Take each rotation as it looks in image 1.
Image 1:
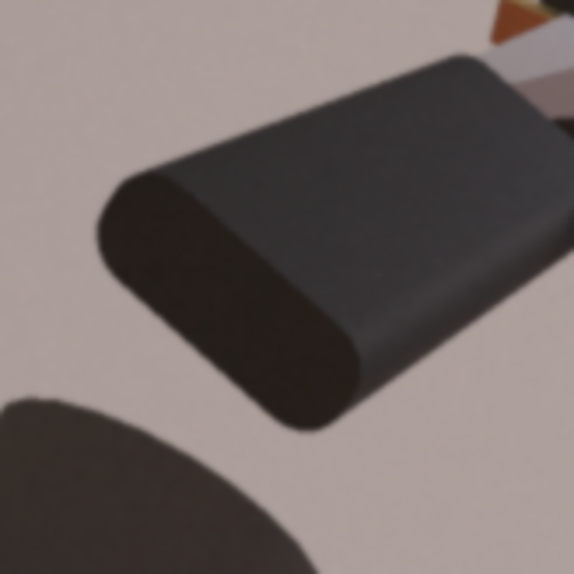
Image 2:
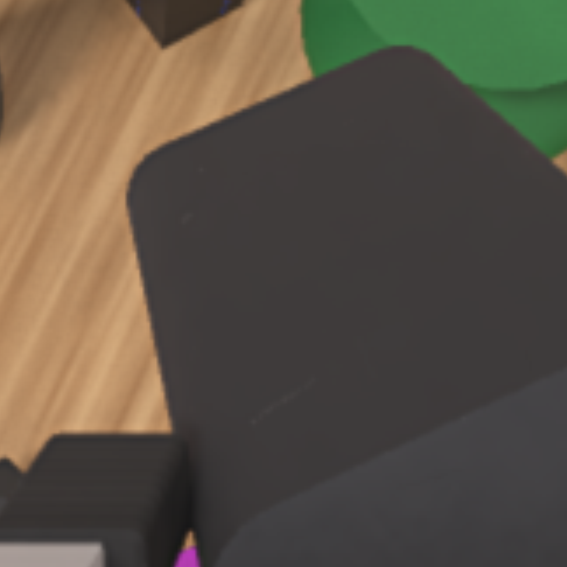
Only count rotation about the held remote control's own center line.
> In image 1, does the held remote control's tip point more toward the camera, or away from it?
Toward
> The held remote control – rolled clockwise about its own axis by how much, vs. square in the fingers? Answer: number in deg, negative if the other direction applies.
21.4
